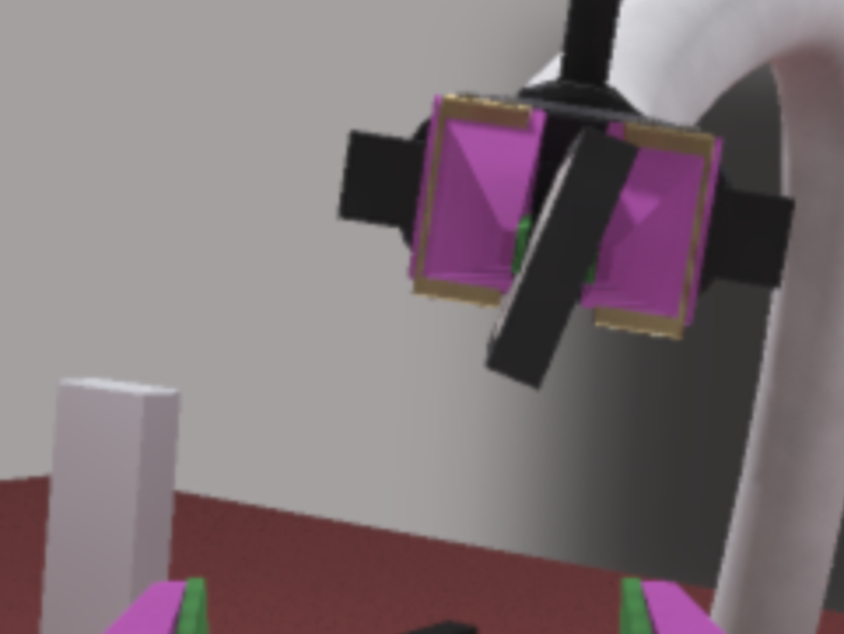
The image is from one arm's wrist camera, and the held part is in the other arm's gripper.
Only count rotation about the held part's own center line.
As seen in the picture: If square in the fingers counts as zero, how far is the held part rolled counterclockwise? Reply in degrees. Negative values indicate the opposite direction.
-13.6
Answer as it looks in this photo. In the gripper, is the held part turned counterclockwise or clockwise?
clockwise
